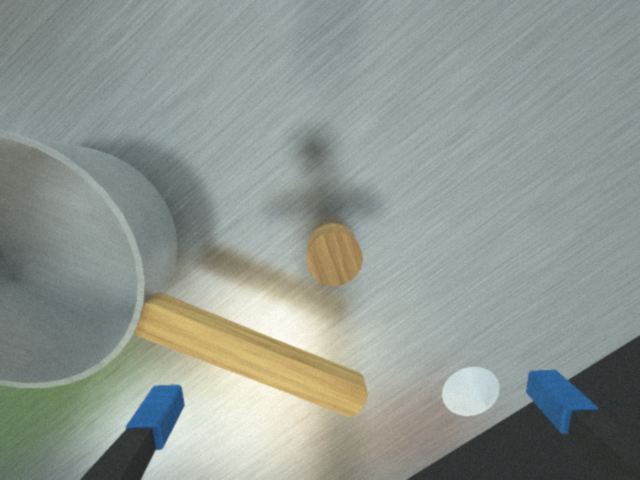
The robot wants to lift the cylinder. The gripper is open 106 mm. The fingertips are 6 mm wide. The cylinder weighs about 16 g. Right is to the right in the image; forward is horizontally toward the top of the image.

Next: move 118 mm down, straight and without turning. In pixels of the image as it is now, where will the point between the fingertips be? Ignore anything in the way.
(334, 265)

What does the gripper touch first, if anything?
Nothing

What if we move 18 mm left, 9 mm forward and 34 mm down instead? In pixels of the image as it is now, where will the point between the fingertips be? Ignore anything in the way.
(301, 313)

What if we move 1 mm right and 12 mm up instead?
(366, 419)

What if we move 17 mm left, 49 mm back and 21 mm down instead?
(303, 457)

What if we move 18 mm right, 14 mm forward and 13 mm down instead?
(406, 326)
